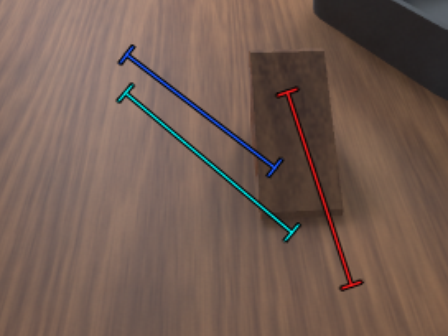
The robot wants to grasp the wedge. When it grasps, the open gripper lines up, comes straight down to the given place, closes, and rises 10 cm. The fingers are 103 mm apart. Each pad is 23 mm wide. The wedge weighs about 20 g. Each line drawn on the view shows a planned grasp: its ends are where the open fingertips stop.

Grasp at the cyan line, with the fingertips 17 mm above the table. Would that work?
No
